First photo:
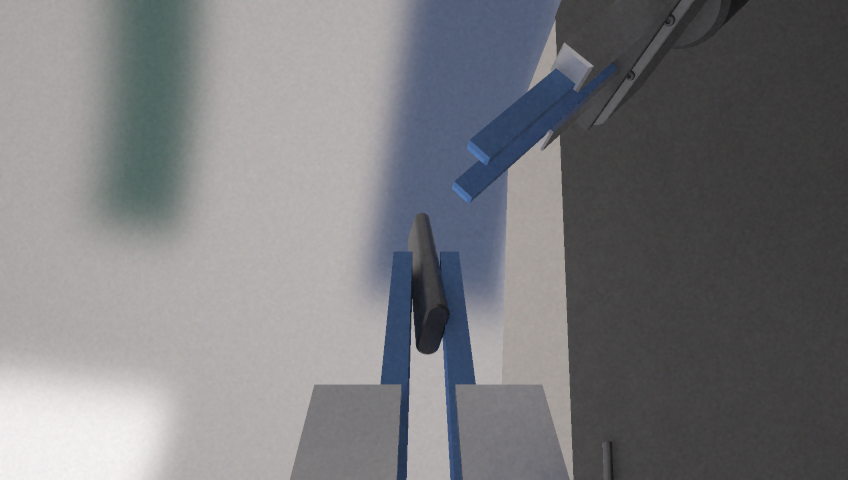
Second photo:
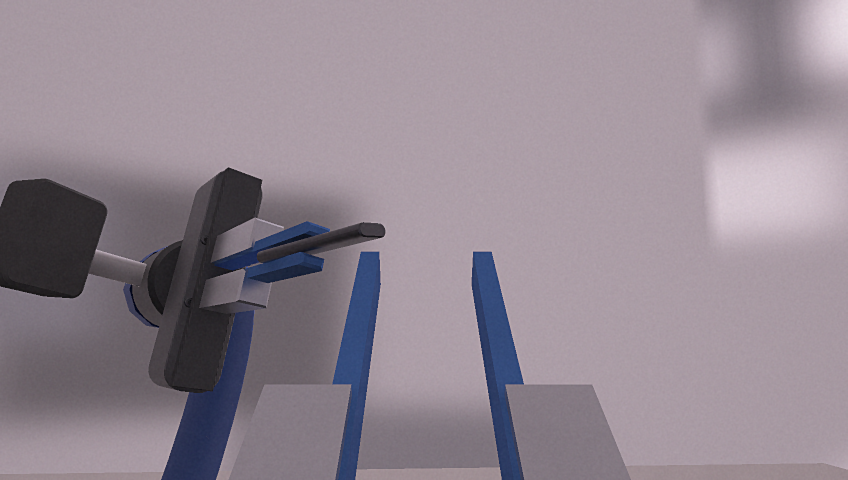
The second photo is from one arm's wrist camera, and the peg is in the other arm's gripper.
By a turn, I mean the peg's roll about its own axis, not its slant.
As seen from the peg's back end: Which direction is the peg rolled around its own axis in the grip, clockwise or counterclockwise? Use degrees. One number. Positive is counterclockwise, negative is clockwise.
-16
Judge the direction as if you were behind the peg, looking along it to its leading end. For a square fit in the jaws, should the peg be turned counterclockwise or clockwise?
Counterclockwise
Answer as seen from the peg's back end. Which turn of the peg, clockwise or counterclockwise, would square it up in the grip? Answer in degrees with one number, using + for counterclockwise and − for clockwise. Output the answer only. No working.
16
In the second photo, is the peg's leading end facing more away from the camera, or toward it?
Toward
